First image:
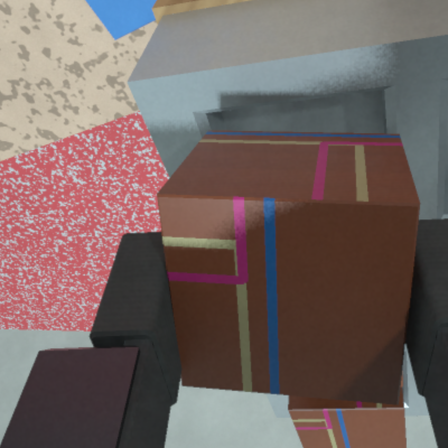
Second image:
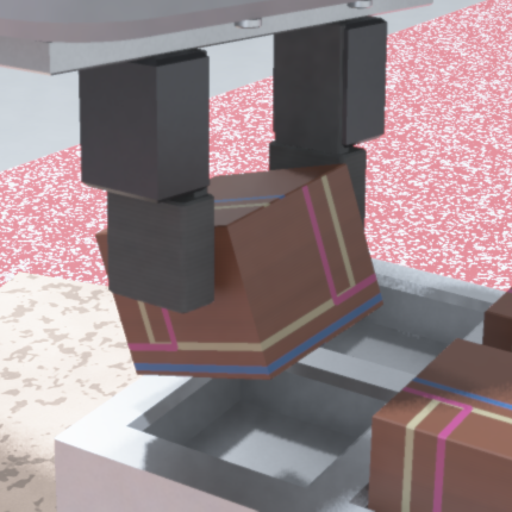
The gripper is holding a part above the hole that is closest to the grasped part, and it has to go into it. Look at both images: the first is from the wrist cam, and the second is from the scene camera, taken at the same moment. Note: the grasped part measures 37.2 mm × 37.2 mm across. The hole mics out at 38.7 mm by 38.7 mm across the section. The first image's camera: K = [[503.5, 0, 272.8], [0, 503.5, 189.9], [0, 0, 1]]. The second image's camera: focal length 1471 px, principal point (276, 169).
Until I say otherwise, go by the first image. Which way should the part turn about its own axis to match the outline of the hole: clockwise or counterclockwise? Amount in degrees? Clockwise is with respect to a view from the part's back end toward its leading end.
counterclockwise, 8.1 degrees
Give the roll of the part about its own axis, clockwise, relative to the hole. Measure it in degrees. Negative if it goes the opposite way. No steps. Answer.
8.1
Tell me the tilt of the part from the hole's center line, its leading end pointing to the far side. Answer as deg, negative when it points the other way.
18.3
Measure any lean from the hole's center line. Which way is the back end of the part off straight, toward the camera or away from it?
Toward the camera, by 18.3°.
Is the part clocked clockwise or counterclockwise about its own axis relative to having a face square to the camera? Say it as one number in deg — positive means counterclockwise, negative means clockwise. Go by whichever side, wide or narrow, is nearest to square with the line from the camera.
8.9
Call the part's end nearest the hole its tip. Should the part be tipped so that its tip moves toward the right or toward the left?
Its tip should move toward the left.
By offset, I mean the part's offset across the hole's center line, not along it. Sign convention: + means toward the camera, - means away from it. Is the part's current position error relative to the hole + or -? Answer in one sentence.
The error is +.
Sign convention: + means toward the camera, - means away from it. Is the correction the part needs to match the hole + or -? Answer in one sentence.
The correction is -.
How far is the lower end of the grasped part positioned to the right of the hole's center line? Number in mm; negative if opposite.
-0.5
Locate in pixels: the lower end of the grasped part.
(301, 216)
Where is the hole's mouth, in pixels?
(305, 175)
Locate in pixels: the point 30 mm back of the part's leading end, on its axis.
(286, 304)
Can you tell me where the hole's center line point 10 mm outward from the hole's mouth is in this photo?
(304, 205)
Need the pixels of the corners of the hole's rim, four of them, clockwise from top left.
(203, 118), (385, 94), (392, 224), (245, 236)
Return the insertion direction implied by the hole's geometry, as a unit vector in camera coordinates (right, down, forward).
[0.07, -0.68, 0.73]
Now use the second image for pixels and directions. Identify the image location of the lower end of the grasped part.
(260, 340)
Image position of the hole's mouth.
(269, 409)
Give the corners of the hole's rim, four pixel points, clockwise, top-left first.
(139, 424), (240, 349), (394, 395), (303, 480)
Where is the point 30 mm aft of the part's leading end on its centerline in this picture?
(221, 202)
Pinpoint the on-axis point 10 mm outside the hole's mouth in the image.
(270, 367)
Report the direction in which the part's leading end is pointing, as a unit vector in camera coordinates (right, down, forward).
[0.26, 0.95, 0.19]
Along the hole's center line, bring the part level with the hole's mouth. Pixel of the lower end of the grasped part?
(259, 407)
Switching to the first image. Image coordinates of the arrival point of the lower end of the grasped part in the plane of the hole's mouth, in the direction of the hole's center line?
(303, 168)
